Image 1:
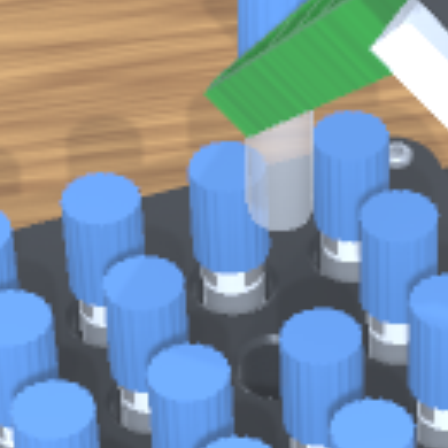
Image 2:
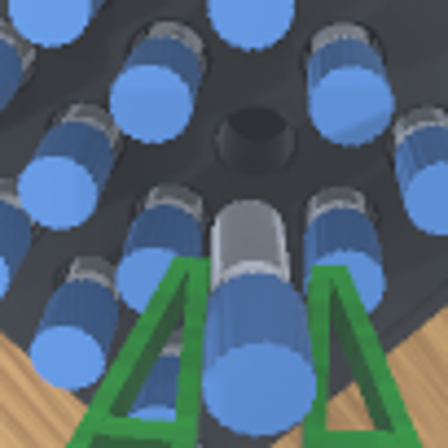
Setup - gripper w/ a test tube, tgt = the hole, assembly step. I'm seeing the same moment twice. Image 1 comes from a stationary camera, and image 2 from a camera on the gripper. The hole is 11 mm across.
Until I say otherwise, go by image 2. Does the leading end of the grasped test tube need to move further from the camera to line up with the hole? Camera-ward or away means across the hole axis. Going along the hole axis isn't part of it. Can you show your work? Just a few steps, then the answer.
Image 2: tip at (248, 228), hole at (255, 143)
Image 1: tip at (280, 212), hole at (277, 366)
Let g be the gap along the axis, d the offset away from image 2's camera, and s the offset to the right in image 2
s ≈ 0.0 mm
In image 2 it looks 10.6 mm out along the axis: 0.33 g + 0.94 d = 10.6
In image 1 it looks 19.9 mm out along the axis: 0.72 g - 0.36 d + 0.6 s = 19.9
Solving: g = 28.3 mm, d = 1.3 mm
Answer: No
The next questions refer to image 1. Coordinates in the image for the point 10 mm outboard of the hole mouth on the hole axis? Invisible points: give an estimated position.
(275, 312)
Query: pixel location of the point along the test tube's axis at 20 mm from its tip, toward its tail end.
(280, 87)
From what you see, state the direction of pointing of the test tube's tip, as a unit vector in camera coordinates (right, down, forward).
[-0.06, 0.74, 0.67]
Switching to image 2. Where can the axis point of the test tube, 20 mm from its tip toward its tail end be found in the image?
(253, 302)
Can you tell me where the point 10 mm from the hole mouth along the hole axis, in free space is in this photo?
(253, 166)
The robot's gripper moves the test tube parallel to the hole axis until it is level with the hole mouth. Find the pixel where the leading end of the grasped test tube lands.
(254, 151)
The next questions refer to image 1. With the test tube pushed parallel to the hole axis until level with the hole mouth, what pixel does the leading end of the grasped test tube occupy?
(285, 369)
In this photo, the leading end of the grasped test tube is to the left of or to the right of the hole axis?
Right
